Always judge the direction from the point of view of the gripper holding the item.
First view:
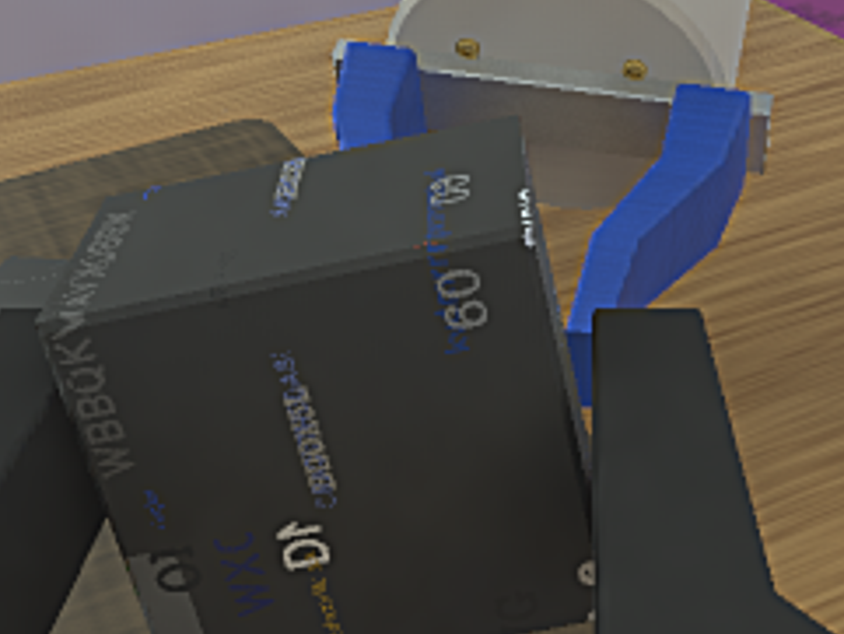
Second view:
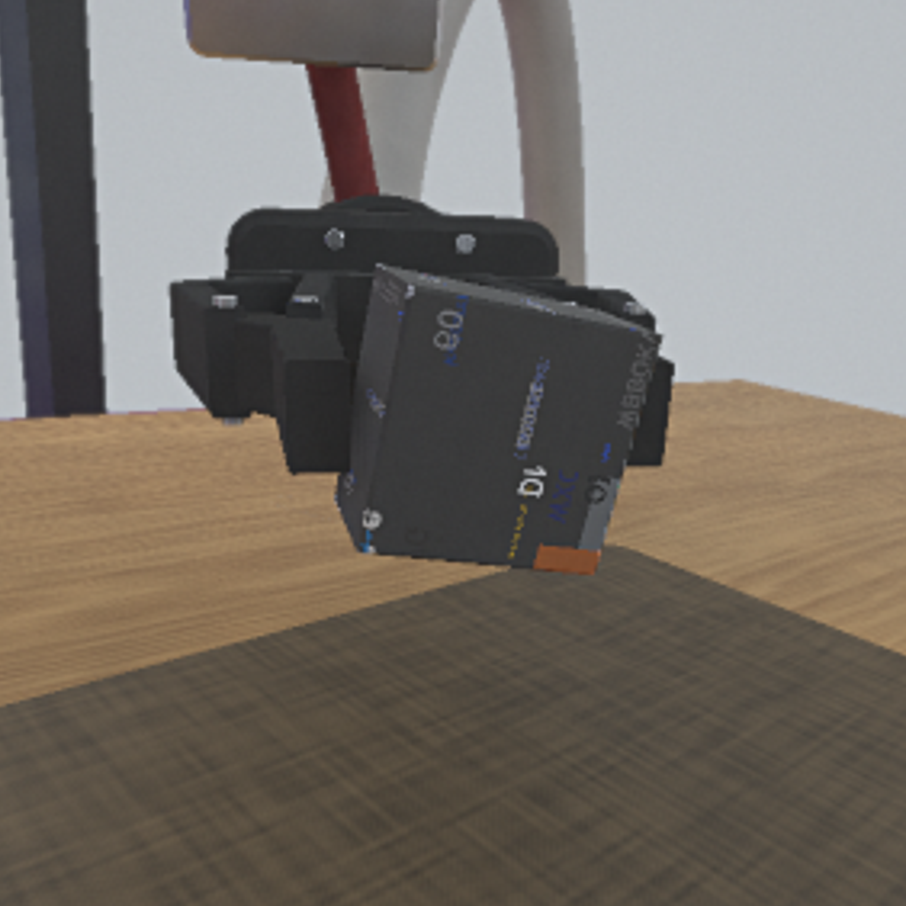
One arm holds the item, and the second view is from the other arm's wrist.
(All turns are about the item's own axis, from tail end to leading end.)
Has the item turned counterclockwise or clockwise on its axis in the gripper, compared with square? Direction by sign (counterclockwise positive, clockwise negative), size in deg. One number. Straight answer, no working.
10
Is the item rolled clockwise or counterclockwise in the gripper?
counterclockwise
